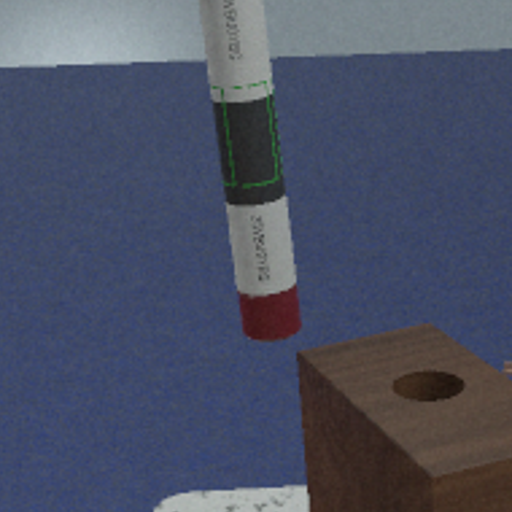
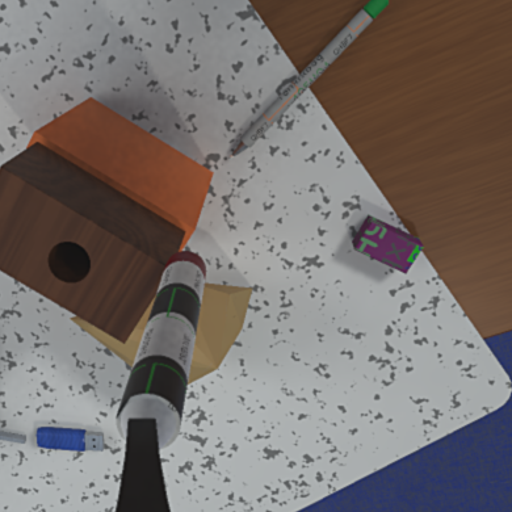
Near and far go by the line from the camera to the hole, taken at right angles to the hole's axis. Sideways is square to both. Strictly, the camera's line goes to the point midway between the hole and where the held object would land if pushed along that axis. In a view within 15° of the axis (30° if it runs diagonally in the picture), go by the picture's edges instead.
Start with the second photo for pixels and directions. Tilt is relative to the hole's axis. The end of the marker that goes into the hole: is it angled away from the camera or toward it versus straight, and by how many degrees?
Away from the camera, 2°
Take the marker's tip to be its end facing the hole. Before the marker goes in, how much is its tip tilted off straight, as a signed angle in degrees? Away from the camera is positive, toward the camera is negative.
+2°
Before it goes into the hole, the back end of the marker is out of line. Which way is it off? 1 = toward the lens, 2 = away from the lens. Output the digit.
1
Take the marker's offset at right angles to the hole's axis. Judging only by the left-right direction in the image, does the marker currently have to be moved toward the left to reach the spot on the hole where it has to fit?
Yes
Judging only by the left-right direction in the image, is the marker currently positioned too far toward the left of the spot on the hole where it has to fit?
No
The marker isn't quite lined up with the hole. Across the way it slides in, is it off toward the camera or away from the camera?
toward
